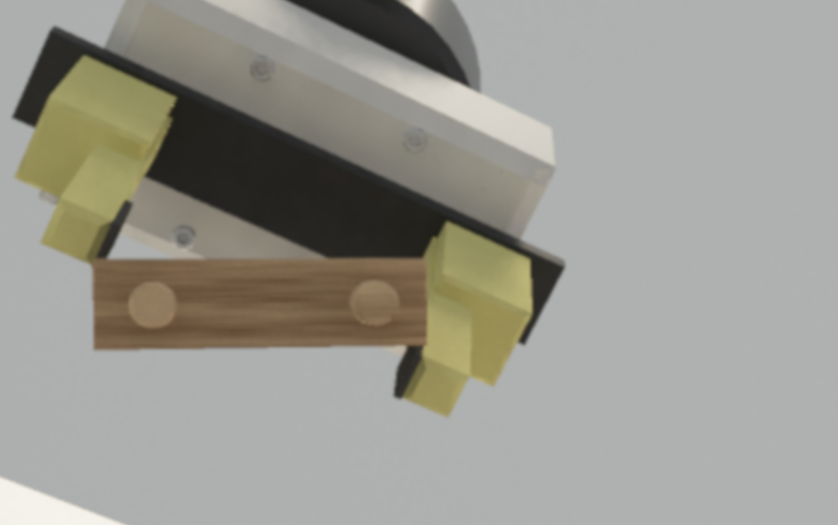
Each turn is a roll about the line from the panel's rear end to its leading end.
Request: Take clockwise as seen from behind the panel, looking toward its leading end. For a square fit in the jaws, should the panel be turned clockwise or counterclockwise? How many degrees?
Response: Counterclockwise, 25 degrees
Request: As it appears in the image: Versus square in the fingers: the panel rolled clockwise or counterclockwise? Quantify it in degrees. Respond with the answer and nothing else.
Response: Counterclockwise, 25 degrees
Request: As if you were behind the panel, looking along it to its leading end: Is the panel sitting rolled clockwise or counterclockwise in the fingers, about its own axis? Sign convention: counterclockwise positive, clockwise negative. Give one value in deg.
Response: -25
